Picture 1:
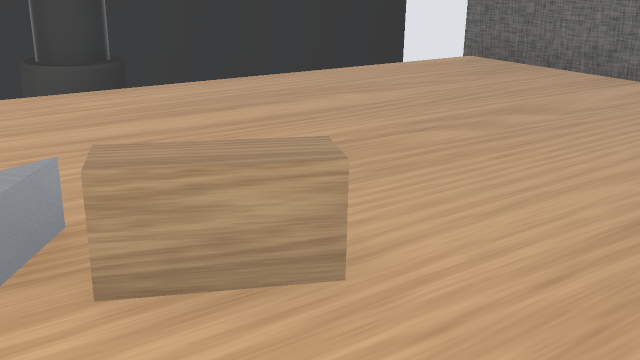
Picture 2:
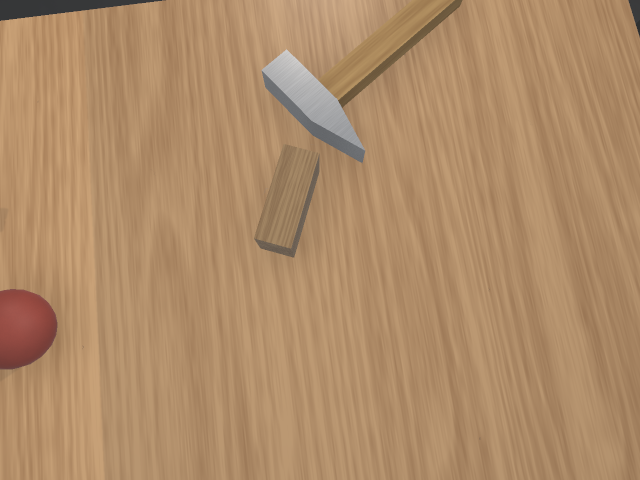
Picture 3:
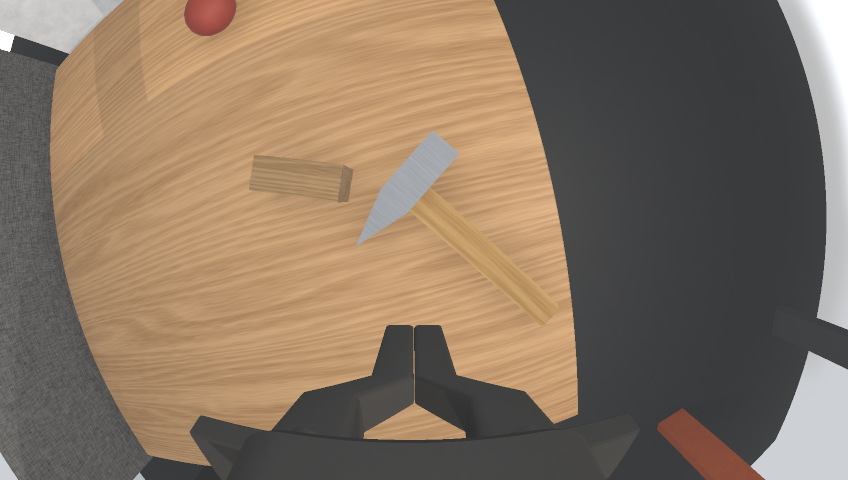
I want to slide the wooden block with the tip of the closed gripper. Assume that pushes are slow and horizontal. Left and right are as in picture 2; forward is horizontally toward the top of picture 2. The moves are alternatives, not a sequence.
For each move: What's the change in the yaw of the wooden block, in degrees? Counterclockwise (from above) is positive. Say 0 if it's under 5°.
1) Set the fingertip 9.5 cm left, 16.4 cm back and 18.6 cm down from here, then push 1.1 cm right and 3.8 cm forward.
0
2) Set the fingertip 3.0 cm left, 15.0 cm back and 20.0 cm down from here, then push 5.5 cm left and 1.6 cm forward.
-24
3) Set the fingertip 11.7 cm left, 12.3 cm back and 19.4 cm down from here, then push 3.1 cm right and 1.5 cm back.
29
